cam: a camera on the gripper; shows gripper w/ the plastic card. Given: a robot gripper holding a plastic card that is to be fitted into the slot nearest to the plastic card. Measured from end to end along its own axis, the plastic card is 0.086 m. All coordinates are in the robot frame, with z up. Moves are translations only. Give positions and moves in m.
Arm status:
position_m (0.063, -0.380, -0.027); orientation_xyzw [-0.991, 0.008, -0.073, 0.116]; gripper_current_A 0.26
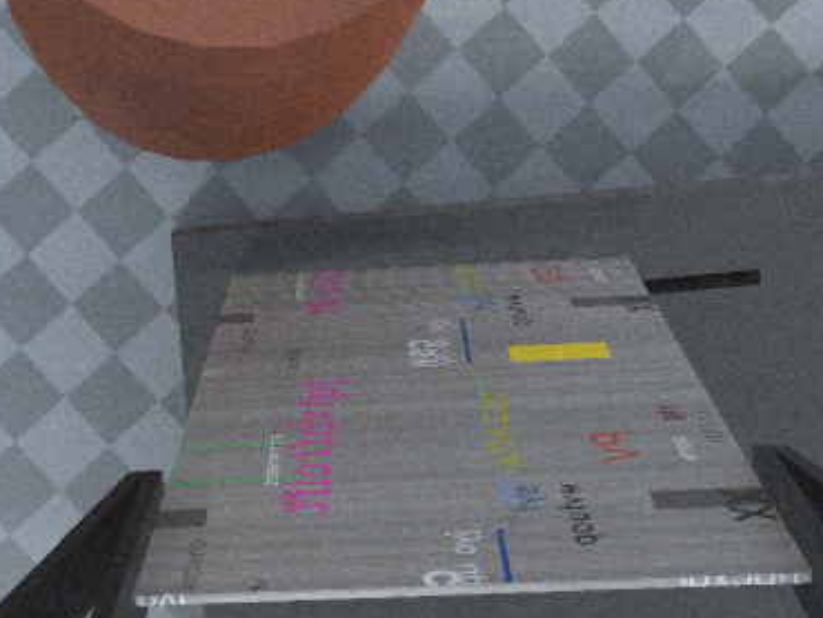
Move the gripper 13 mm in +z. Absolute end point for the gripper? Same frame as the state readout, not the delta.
(0.063, -0.380, -0.014)
